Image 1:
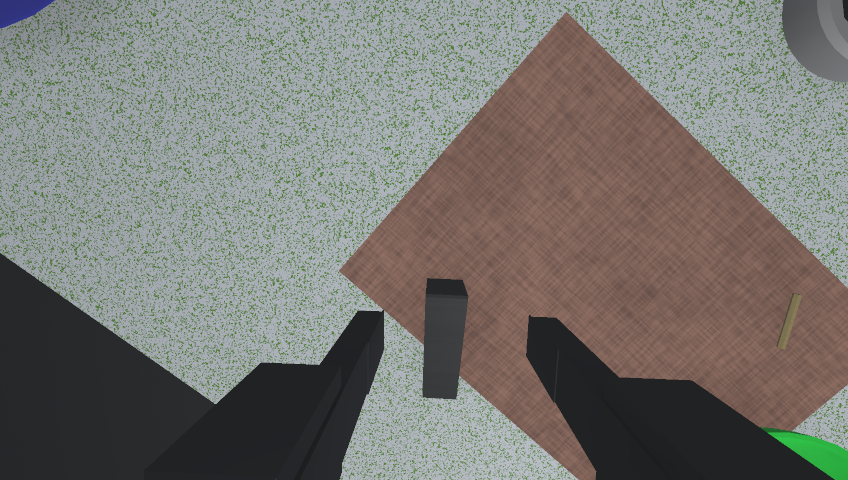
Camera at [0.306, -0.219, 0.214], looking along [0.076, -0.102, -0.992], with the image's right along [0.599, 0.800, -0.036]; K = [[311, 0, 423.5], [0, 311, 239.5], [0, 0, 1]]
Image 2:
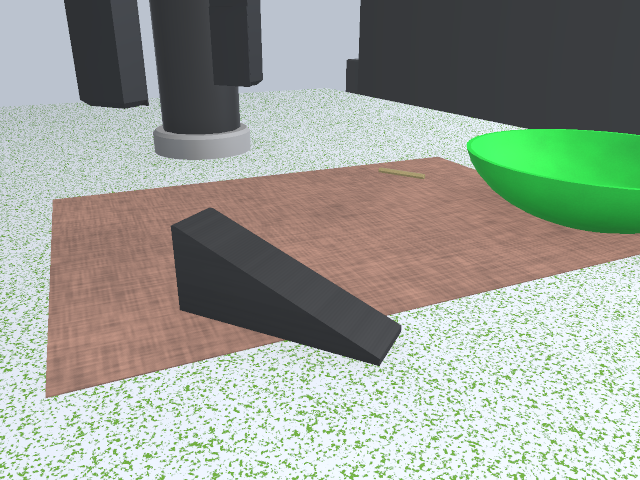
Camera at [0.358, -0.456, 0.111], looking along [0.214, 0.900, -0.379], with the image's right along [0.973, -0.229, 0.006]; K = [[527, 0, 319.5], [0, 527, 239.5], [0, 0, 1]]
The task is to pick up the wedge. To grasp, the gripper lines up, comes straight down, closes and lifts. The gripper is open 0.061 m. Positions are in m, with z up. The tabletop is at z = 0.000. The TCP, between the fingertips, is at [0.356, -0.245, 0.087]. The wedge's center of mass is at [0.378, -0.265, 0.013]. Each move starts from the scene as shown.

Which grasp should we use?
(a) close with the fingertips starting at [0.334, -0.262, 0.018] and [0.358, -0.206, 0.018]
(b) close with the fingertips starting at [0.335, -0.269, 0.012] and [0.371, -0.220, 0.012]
(b)

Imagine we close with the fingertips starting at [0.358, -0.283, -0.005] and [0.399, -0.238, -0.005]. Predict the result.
A finger hits the table on the way in.

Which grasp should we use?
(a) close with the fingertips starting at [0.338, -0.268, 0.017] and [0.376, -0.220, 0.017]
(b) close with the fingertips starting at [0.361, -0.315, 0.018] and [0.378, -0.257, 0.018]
(a)

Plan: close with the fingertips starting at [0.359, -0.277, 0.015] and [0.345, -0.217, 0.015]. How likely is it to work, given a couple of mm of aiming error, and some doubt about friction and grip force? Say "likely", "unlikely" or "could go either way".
unlikely

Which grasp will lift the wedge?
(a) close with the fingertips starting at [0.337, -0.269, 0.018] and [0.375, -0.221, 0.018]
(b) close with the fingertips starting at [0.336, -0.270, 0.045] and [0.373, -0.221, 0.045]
(a)

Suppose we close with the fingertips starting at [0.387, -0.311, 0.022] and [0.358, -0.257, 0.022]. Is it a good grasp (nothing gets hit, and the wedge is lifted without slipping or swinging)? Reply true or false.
false

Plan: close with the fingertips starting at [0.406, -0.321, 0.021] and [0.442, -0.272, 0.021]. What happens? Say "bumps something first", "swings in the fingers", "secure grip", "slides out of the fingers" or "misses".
misses

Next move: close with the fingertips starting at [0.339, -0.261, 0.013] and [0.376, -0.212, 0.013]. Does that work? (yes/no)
yes

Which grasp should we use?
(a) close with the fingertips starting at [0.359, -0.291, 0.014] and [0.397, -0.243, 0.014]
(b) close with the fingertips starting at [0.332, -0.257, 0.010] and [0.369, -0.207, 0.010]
(a)
